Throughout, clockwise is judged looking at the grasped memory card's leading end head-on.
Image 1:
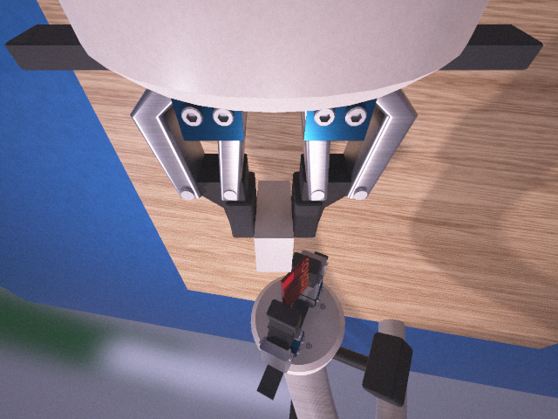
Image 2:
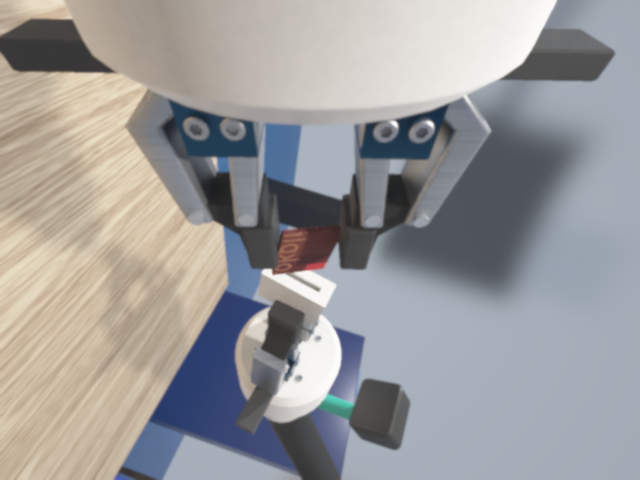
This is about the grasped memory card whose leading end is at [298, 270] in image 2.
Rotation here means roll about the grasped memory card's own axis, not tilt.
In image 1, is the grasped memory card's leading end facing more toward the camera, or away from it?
toward

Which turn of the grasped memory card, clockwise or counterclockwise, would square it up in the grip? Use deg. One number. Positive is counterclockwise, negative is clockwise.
+15
